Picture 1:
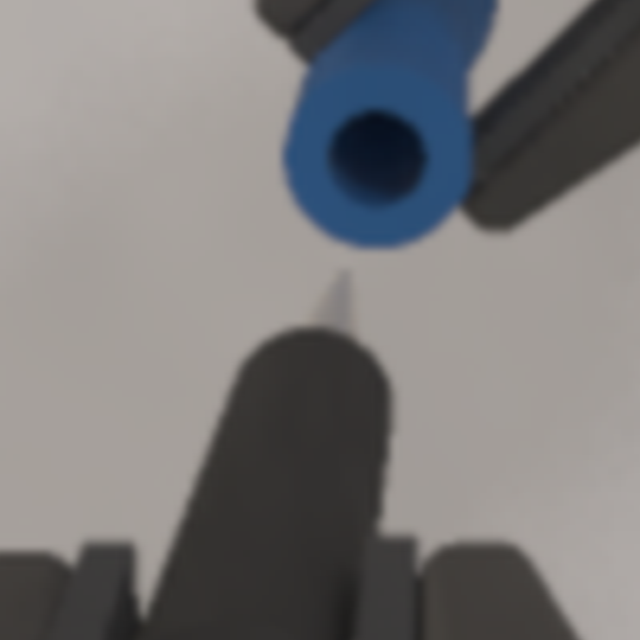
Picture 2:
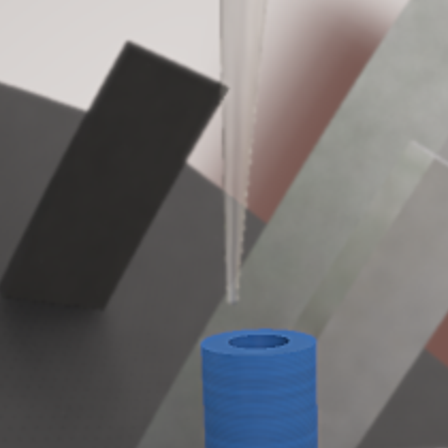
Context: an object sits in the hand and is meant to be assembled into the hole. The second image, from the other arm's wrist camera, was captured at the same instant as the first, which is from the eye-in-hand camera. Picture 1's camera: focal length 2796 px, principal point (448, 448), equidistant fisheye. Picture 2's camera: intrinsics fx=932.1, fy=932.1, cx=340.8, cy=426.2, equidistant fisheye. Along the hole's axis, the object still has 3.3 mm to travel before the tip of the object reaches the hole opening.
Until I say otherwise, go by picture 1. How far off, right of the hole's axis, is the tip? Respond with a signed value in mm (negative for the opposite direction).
-2
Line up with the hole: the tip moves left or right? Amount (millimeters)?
2 mm right
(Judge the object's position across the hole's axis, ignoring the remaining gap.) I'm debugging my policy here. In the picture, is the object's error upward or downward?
Downward
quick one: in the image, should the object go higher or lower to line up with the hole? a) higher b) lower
a
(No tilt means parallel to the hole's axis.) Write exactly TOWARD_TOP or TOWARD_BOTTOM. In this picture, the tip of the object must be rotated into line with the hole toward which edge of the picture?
TOWARD_TOP
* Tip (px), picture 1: (344, 275)
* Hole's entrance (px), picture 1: (376, 158)
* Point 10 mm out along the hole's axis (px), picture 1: (372, 189)
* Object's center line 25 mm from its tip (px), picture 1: (326, 345)
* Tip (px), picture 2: (232, 302)
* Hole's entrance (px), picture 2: (258, 341)
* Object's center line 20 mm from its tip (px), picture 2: (237, 143)
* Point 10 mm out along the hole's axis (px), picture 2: (256, 257)
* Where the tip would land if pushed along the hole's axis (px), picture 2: (232, 328)
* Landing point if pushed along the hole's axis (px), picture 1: (345, 264)
